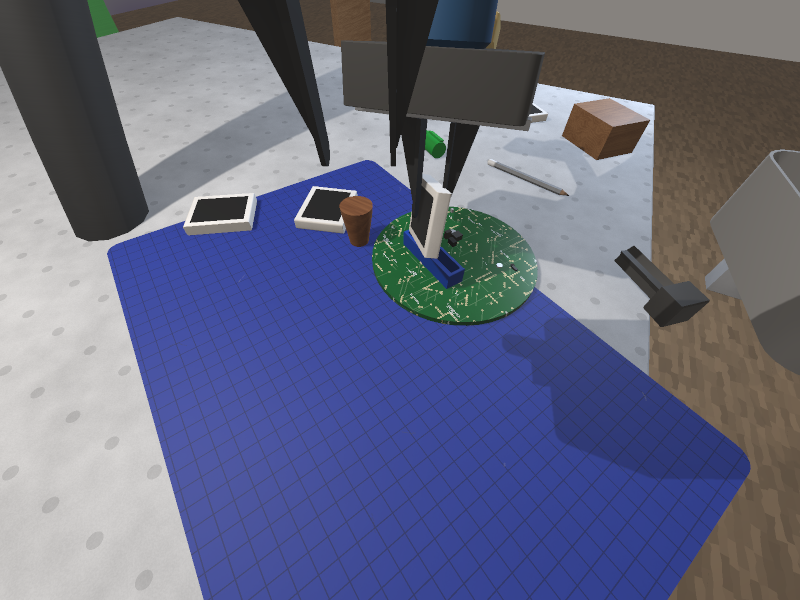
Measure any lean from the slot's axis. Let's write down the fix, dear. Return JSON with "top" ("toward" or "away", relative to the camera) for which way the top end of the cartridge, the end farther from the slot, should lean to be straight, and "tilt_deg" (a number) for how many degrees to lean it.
{"top": "toward", "tilt_deg": 21}
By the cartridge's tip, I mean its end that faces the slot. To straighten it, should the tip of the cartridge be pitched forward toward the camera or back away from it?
The tip should be pitched back away from the camera.
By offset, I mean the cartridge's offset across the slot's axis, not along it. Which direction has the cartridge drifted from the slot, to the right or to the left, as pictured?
It has drifted to the left.
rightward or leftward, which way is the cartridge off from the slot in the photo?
leftward
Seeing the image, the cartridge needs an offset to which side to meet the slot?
The right
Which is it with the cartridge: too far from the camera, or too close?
Too close to the camera, 7.6 mm.
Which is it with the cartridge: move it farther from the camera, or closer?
Move it farther from the camera, 7.6 mm.
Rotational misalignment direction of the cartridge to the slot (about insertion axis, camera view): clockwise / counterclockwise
clockwise
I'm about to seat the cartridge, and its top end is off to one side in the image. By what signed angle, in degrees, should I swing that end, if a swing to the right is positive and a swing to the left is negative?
-4°
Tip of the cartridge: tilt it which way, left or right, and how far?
4° to the right
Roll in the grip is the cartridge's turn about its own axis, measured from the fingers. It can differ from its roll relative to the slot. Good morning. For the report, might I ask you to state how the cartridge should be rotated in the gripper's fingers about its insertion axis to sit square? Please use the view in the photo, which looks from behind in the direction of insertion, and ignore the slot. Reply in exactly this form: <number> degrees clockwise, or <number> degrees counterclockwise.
30 degrees clockwise
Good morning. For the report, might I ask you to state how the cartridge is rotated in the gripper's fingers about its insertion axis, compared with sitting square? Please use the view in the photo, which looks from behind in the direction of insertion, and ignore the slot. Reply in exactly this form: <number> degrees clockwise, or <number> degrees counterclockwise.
30 degrees counterclockwise
